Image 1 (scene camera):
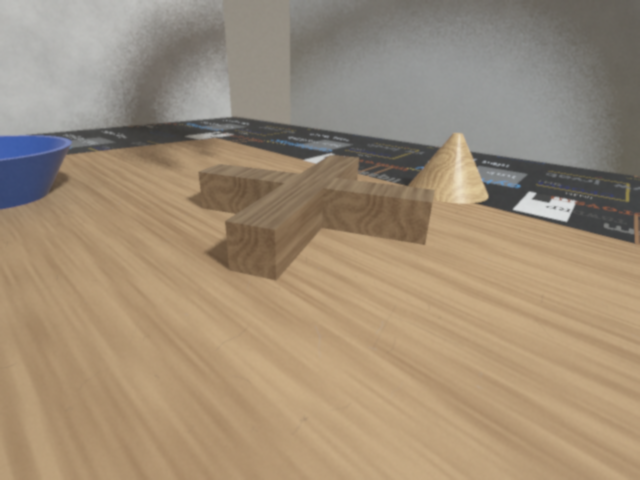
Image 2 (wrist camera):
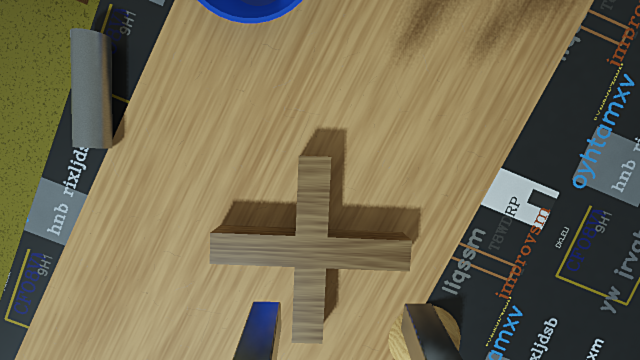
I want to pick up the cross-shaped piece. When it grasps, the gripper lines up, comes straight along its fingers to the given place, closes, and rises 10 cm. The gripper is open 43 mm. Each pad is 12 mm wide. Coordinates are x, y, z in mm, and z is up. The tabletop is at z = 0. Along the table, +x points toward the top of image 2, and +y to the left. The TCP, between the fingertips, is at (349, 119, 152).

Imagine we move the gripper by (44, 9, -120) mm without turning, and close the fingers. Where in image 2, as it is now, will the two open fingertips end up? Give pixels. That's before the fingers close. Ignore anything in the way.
(287, 171) and (345, 172)

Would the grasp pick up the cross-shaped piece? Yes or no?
No

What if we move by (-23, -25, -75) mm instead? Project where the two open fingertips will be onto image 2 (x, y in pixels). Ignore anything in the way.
(337, 285) and (407, 286)
